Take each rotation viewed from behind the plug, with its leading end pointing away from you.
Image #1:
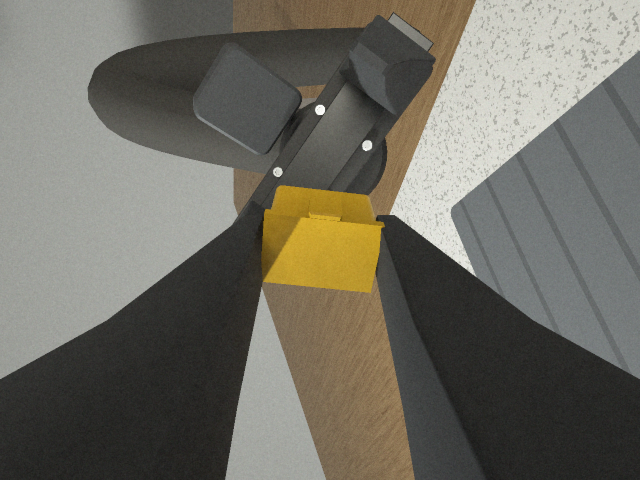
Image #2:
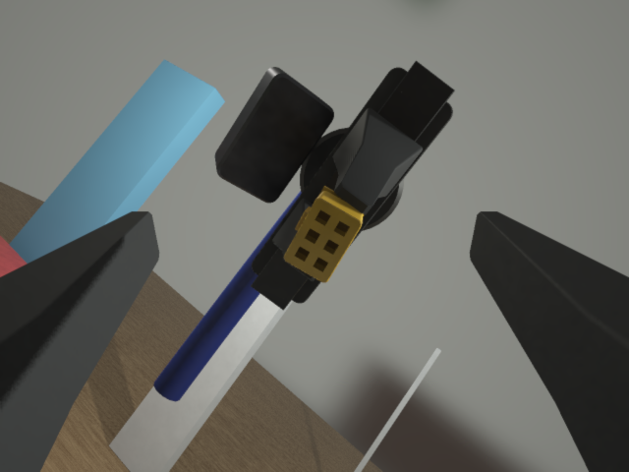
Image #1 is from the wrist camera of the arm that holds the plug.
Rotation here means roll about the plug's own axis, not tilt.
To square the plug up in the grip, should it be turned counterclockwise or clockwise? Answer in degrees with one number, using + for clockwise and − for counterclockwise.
-7
